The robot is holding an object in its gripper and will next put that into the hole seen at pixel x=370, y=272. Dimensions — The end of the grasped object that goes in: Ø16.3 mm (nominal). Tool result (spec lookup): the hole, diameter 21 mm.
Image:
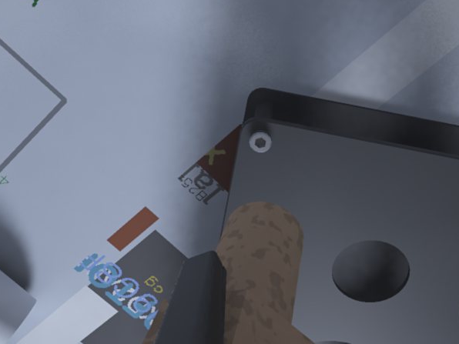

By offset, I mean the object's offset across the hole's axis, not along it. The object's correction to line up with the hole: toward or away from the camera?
Away

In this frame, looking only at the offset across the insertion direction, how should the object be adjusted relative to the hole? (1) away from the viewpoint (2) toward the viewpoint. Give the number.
1

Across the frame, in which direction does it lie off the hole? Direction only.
left

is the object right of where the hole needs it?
no

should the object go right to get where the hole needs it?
yes

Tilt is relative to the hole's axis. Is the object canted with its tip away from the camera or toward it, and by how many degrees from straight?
Tip toward the camera, 2°

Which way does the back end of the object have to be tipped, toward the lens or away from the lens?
Toward the lens

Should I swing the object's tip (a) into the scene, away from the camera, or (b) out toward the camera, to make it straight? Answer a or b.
a

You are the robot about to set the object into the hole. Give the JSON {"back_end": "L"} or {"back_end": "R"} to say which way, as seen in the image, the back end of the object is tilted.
{"back_end": "L"}

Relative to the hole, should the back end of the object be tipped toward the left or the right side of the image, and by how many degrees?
Toward the right side, 8 degrees

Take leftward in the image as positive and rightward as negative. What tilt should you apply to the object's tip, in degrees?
8°
